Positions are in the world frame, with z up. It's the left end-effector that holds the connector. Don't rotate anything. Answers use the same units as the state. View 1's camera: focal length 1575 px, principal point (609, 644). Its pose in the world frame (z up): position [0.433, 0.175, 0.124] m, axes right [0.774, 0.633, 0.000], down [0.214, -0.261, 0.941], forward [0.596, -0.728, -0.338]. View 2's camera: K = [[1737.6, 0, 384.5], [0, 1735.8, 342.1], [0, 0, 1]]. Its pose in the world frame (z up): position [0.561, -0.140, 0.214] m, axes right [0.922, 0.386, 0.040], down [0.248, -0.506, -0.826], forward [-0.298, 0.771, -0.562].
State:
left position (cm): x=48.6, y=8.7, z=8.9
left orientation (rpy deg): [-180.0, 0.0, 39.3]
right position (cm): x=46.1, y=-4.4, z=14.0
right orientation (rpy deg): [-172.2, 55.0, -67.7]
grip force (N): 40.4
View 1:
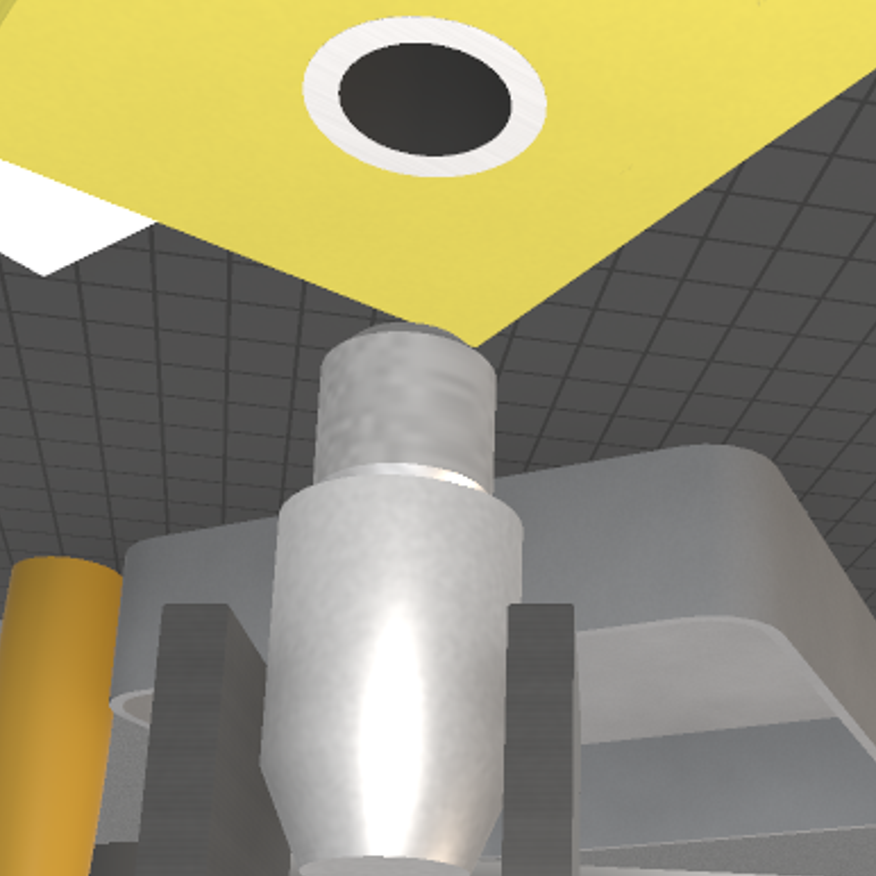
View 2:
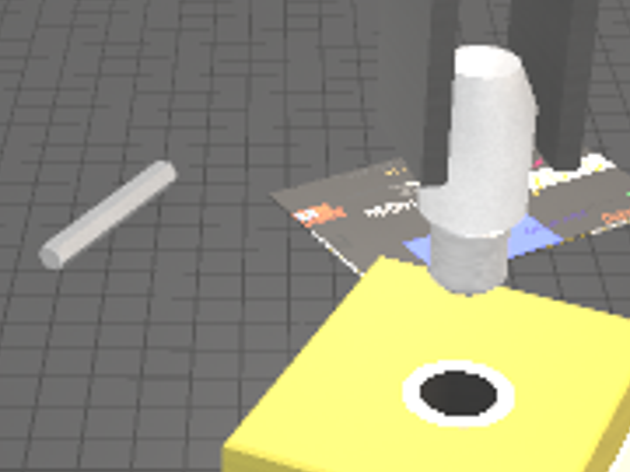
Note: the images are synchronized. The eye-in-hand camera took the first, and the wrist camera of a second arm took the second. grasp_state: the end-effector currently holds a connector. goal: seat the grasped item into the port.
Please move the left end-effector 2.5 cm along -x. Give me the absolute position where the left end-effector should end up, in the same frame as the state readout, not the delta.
x=46.1, y=8.7, z=8.9
